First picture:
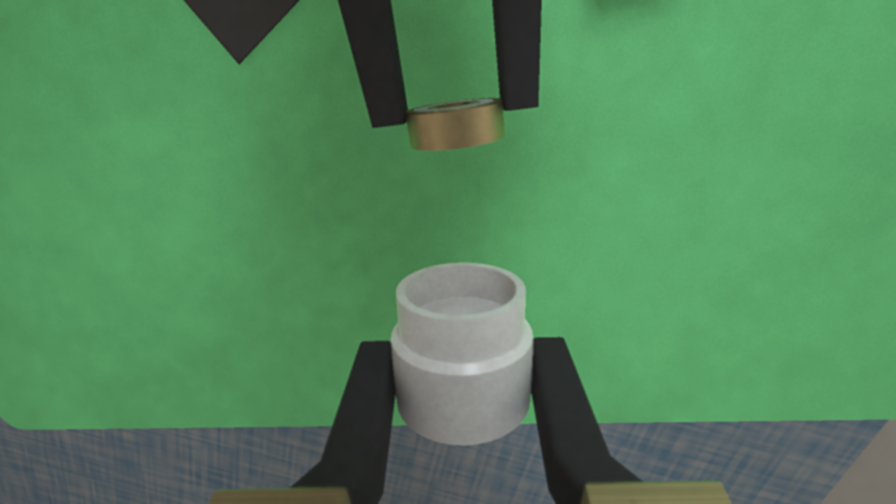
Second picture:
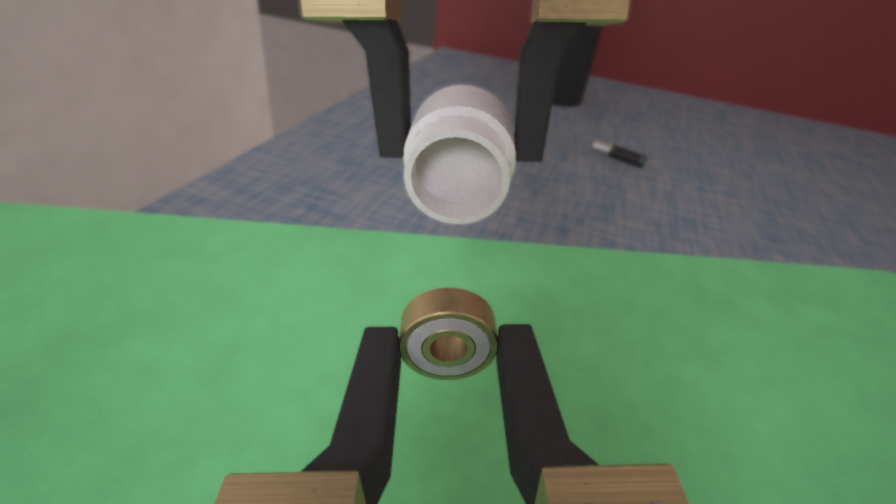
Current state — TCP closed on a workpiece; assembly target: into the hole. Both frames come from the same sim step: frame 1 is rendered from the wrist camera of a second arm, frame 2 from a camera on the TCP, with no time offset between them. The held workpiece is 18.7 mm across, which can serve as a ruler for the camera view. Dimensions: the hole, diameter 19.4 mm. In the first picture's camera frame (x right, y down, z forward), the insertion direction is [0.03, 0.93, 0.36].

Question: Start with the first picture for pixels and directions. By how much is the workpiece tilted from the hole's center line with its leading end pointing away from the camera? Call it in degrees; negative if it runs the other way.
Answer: 1

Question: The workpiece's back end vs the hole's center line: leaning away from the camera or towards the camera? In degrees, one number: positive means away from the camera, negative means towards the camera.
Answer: -1

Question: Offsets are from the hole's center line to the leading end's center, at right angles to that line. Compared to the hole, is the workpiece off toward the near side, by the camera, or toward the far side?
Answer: Toward the far side, 19.7 mm.

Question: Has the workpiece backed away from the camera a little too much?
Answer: Yes
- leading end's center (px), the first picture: [457, 140]
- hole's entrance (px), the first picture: [460, 287]
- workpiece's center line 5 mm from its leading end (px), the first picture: [454, 114]
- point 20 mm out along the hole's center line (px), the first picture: [457, 173]
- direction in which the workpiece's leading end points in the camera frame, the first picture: [0.12, 0.92, 0.38]
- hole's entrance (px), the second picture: [456, 180]
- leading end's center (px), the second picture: [448, 323]
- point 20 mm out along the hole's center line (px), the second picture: [448, 235]
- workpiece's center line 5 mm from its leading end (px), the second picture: [448, 342]
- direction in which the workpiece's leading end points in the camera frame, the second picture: [-0.02, -0.58, 0.81]
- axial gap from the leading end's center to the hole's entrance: 22.6 mm
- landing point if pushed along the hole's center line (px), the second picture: [456, 253]
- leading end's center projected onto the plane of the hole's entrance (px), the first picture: [460, 247]
